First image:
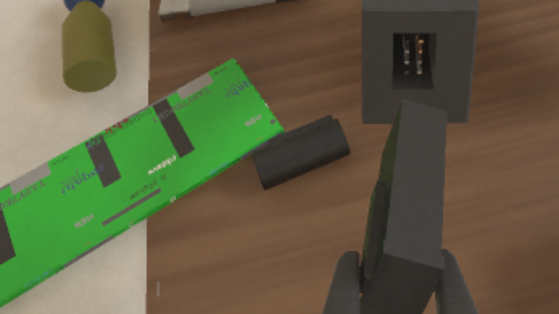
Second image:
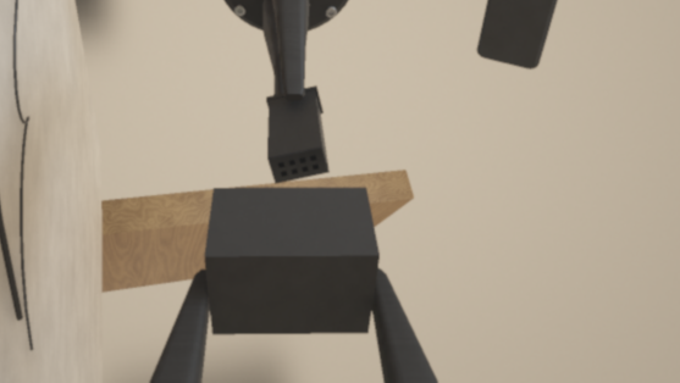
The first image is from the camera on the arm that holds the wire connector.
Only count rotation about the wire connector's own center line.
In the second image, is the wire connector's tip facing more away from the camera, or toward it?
toward
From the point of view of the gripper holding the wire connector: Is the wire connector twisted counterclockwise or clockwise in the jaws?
clockwise
